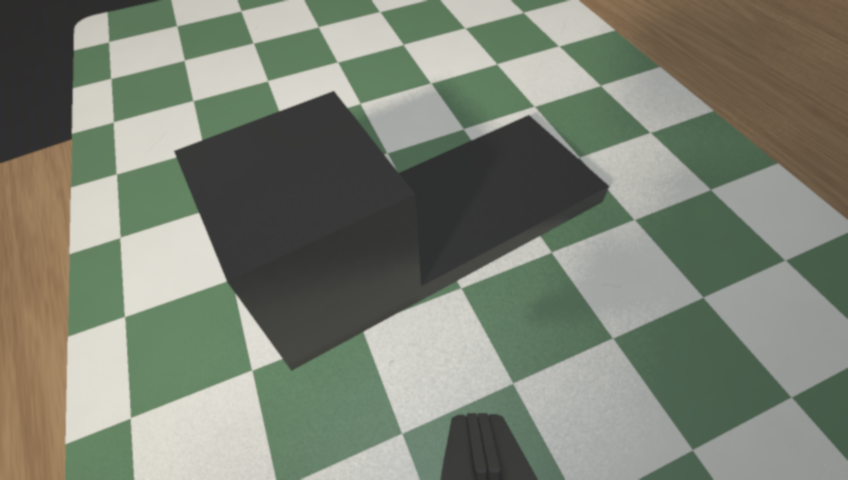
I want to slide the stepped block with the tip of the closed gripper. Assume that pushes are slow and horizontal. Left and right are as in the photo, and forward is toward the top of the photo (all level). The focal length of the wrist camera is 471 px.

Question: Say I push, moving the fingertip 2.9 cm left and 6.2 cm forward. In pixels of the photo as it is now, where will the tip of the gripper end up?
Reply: (375, 226)

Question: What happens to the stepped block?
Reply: It slides along with almost no turn.

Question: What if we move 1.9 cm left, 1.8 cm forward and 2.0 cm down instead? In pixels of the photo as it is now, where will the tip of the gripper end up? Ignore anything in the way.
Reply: (407, 378)

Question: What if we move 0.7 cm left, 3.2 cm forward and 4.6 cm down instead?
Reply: (444, 367)

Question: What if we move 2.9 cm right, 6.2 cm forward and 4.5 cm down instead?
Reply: (531, 290)

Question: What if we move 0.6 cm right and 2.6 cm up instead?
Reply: (513, 389)

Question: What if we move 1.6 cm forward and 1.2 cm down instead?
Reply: (470, 376)

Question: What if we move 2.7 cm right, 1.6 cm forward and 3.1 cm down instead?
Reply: (552, 395)

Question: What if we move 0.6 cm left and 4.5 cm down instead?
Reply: (449, 460)
